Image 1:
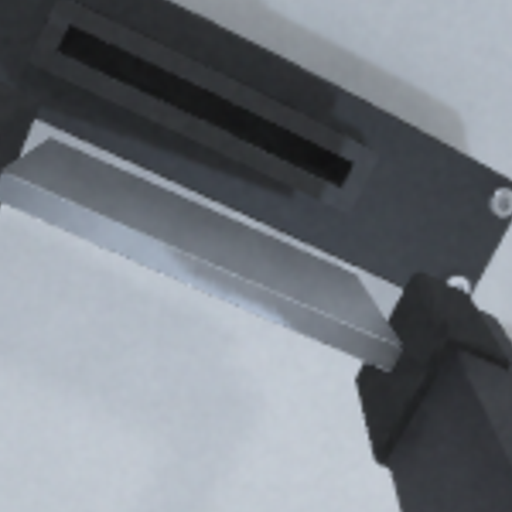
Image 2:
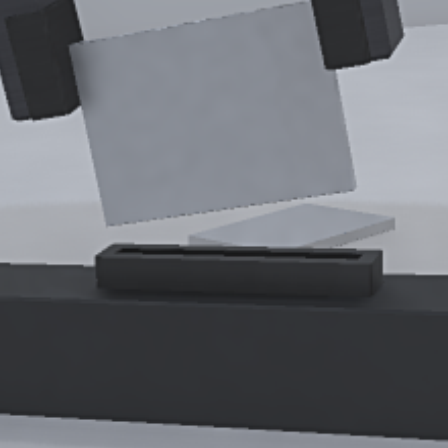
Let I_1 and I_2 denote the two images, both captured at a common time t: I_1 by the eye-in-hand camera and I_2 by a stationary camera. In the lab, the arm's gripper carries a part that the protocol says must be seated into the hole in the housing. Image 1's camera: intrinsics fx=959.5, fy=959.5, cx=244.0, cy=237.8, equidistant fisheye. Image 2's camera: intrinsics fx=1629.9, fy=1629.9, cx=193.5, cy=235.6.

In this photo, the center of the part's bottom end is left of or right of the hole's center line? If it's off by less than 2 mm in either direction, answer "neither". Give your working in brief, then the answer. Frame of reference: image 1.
Leading end at [200, 216], hole at [210, 108]
Gap along the axis ≈ 15.8 mm
Pushed straight in, it lands at [190, 196]
Its miss has a component of 21.0 px left
Scale that way ≈ 5.04 px/mm
Offset = 21.0 / 5.04 = 4.2 mm
Answer: Left

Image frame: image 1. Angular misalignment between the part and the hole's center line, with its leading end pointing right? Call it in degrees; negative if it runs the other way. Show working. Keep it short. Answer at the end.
Leading end at [200, 216]
30 mm back along its center line: [200, 252]
If it were straight, that would be at [225, 266]
The difference has a component of 24.6 px left
At about 6.48 px/mm, that's 24.6 / 6.48 = 3.8 mm
Its rear end leans asin(3.8 / 30) = 7° that way, so its leading end points right
Answer: 7

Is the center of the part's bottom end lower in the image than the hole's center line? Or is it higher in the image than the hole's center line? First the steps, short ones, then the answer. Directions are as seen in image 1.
Leading end at [200, 216], hole at [210, 108]
Gap along the axis ≈ 15.8 mm
Pushed straight in, it lands at [190, 196]
Its miss has a component of 87.0 px down in the image
Scale that way ≈ 4.98 px/mm
Offset = 87.0 / 4.98 = 17.5 mm
Answer: Lower

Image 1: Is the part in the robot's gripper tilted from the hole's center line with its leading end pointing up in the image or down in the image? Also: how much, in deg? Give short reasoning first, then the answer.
Leading end at [200, 216]
30 mm back along its center line: [200, 252]
If it were straight, that would be at [225, 266]
The difference has a component of 14.6 px up in the image
At about 6.24 px/mm, that's 14.6 / 6.24 = 2.3 mm
Its rear end leans asin(2.3 / 30) = 4° that way, so its leading end points down in the image
Answer: 4 degrees down

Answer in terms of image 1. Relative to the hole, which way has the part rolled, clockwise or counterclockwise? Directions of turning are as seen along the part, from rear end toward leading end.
Counterclockwise

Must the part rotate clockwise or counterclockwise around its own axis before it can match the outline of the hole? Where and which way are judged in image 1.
Clockwise
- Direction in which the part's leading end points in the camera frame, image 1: [-0.05, -0.20, 0.98]
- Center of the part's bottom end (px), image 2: [229, 207]
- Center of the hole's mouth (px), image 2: [236, 253]
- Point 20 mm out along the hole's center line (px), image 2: [232, 175]
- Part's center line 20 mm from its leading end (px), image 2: [213, 125]
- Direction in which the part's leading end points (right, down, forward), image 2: [0.19, 0.97, 0.17]
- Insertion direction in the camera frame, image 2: [0.06, 0.97, 0.23]
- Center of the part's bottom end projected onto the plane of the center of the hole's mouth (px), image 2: [232, 271]
